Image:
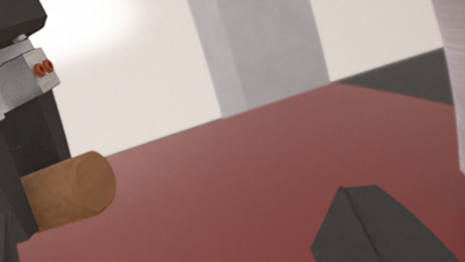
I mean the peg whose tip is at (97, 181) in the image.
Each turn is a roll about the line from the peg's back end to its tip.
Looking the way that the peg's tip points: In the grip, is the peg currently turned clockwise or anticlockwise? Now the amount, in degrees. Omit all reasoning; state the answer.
4.9 deg anticlockwise
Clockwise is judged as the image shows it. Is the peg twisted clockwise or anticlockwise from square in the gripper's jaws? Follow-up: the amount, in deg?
4.9 deg clockwise
